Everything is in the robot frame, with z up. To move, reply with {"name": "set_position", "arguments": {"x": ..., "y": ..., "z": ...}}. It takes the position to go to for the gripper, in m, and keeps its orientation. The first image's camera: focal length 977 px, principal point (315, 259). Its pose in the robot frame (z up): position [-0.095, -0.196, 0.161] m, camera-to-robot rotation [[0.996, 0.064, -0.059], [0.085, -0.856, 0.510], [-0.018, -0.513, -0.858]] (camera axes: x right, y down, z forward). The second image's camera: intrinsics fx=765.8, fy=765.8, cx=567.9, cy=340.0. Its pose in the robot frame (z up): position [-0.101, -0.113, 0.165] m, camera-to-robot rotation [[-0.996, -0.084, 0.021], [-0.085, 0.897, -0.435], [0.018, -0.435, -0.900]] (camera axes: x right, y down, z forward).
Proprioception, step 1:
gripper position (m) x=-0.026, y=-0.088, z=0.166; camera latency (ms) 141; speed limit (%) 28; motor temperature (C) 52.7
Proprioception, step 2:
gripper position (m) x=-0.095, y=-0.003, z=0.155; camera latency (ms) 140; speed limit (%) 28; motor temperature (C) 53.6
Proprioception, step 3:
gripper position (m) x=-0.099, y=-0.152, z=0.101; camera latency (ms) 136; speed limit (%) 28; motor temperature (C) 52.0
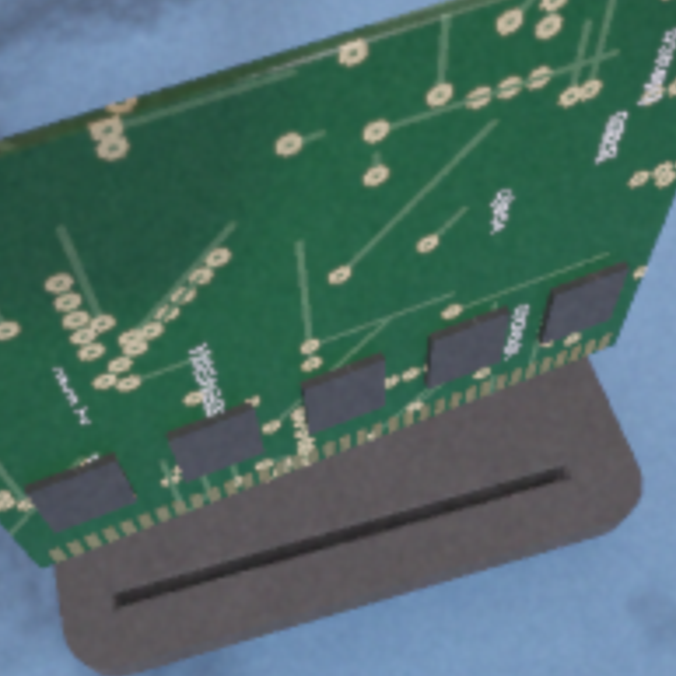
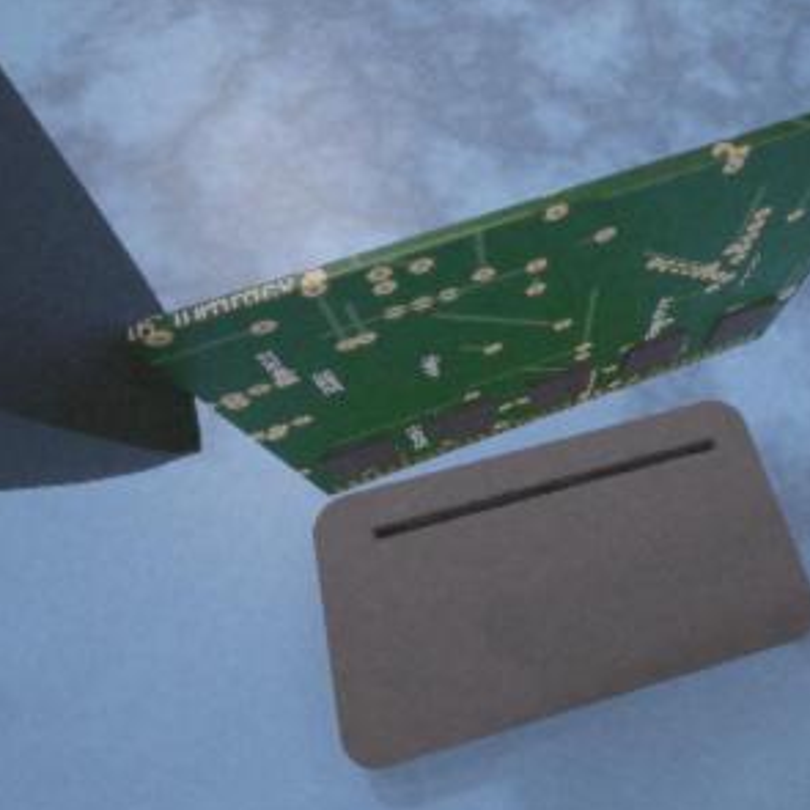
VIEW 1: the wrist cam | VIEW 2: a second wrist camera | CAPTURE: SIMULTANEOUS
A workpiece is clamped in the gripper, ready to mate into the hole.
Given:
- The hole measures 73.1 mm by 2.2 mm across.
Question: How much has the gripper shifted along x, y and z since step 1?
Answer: x=-0.073, y=-0.064, z=-0.065

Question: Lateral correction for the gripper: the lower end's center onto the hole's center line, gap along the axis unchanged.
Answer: {"name": "set_position", "arguments": {"x": -0.098, "y": -0.151, "z": 0.101}}
